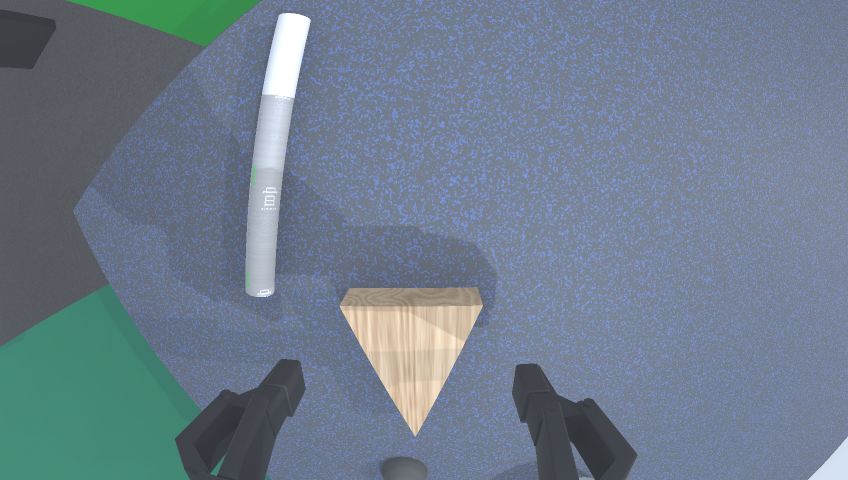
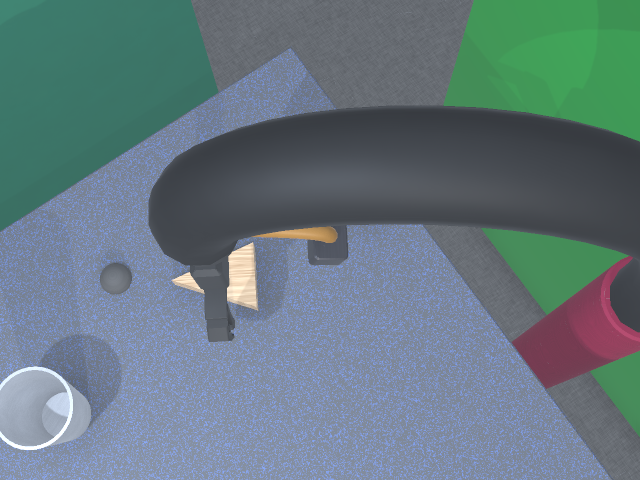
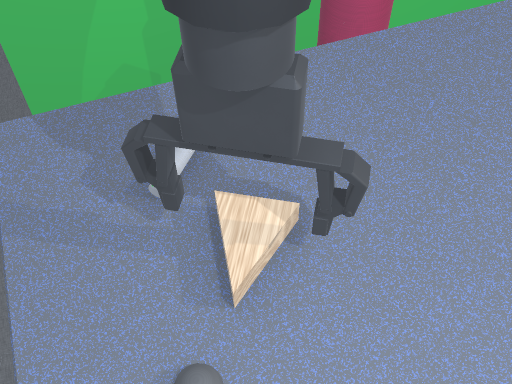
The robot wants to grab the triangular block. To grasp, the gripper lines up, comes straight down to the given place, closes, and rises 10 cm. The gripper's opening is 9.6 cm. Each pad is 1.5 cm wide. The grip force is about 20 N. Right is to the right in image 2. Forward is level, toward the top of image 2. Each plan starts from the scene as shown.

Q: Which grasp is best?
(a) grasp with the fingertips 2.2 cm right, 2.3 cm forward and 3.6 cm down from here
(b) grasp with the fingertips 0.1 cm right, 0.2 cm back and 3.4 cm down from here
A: (b)

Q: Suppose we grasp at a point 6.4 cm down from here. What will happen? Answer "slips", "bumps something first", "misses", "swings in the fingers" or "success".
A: bumps something first

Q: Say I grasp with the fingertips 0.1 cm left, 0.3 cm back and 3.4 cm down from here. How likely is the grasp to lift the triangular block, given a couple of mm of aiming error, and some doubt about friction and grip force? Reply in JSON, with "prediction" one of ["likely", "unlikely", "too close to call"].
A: {"prediction": "likely"}

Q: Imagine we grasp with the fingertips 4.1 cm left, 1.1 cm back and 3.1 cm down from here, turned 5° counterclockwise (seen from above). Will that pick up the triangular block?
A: Yes.

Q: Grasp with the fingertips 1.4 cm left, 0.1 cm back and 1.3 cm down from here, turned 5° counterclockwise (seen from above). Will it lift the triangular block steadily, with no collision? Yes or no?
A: No

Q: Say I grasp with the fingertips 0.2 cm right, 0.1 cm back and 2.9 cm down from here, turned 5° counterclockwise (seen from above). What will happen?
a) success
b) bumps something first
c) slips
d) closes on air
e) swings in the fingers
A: a

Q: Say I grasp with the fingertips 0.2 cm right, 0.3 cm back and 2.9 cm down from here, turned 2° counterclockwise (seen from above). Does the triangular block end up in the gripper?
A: Yes.

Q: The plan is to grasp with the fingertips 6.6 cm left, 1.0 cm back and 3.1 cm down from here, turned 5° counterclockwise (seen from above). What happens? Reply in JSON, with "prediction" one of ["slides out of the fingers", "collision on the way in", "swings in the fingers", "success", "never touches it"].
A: {"prediction": "never touches it"}

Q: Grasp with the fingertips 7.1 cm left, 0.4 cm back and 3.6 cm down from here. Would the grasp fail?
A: Yes
